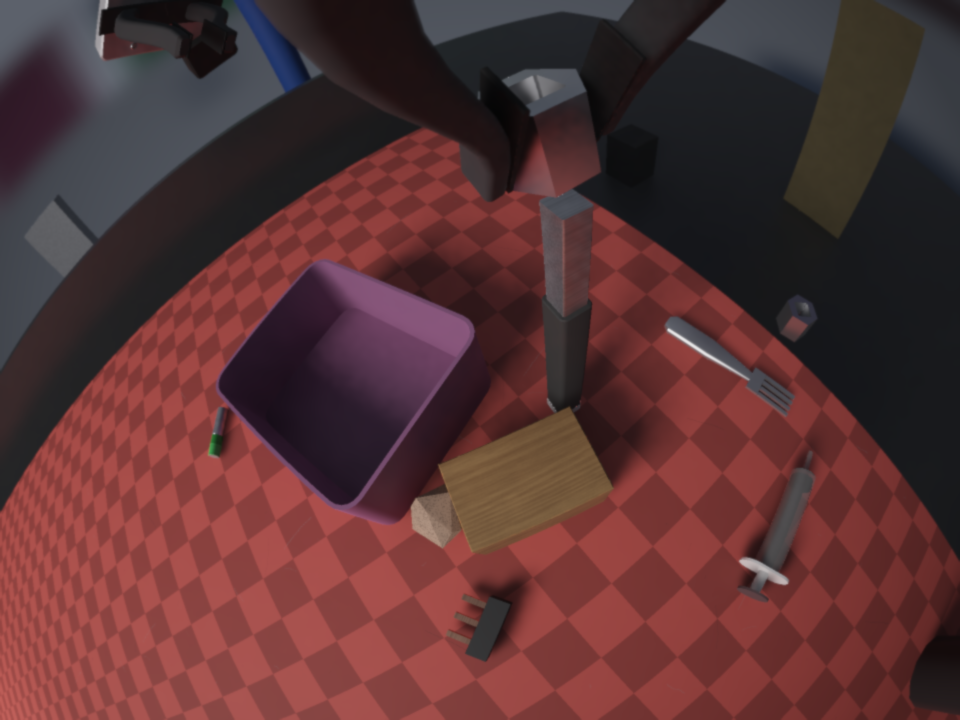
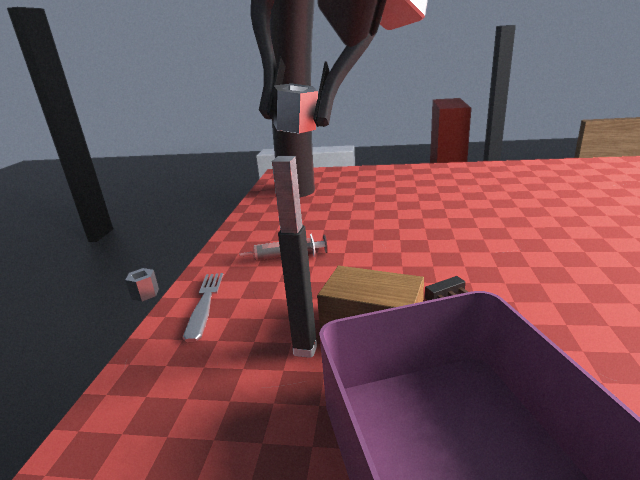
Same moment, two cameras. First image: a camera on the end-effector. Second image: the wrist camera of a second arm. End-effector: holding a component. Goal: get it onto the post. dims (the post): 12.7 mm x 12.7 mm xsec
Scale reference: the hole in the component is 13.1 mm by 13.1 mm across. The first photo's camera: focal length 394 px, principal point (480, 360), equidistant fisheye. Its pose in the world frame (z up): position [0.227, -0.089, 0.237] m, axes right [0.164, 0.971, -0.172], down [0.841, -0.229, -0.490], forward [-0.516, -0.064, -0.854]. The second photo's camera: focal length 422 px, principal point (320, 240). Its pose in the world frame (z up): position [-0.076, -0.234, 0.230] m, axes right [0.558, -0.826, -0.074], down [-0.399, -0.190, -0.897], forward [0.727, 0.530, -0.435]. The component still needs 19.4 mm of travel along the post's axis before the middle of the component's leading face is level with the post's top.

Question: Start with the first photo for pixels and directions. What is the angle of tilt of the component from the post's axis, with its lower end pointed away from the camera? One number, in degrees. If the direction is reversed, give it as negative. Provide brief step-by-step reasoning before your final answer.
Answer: If it were straight, the component would be seen about 57° from end-on
It's seen about 55° from end-on
Its upper end leans 57 - 55 = 2° towards the camera, so its lower end points away from the camera
Answer: 2

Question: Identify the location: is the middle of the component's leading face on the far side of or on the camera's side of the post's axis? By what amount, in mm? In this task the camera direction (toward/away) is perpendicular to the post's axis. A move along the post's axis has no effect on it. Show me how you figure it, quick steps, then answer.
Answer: The first photo: lower end at (550, 165), post at (566, 202)
The second photo: lower end at (294, 126), post at (283, 158)
Let g be the gap along the axis, d the offset away from the first photo's camera, and s the offset to the right in the first photo
s ≈ -3.9 mm
In the first photo it looks 10.2 mm out along the axis: 0.79 g + 0.61 d + 0.01 s = 10.2
In the second photo it looks 19.0 mm out along the axis: 0.97 g - 0.14 d + 0.21 s = 19.0
Solving: g = 19.3 mm, d = -8.2 mm
Answer: camera's side, 8.2 mm

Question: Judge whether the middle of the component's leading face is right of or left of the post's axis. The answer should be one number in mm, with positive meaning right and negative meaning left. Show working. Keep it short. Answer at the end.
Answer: Lower end at (550, 165), post at (566, 202)
Gap along the axis ≈ 19.4 mm
Pushed straight on, it lands at (554, 219)
Its miss has a component of 12.7 px left
Scale that way ≈ 3.24 px/mm
Offset = 12.7 / 3.24 = 3.9 mm
Answer: -3.9

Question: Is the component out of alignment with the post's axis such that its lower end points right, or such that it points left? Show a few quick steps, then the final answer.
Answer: Lower end at (550, 165)
20 mm back along its center line: (532, 102)
If it were straight, that would be at (545, 99)
The difference has a component of 13.1 px left
At about 4.23 px/mm, that's 13.1 / 4.23 = 3.1 mm
Its upper end leans asin(3.1 / 20) = 9° that way, so its lower end points right
Answer: right

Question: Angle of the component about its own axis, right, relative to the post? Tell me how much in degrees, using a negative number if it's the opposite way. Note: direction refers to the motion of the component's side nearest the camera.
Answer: -2

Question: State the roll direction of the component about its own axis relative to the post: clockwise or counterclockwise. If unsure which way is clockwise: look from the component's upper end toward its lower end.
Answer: clockwise

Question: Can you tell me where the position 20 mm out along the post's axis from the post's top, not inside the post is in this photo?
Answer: (564, 148)

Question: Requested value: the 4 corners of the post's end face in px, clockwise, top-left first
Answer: (538, 200), (569, 186), (594, 205), (562, 220)

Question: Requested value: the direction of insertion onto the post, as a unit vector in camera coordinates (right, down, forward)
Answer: [0.17, 0.49, 0.85]

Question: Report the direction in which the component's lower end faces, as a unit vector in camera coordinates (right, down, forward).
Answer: [0.33, 0.44, 0.84]

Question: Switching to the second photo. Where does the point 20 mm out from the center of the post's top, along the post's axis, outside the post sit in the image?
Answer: (280, 127)

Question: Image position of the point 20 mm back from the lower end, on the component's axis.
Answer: (295, 94)

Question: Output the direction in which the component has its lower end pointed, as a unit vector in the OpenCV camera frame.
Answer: [-0.07, 0.86, 0.51]

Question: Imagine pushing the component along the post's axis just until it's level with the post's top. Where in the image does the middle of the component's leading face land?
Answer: (297, 156)
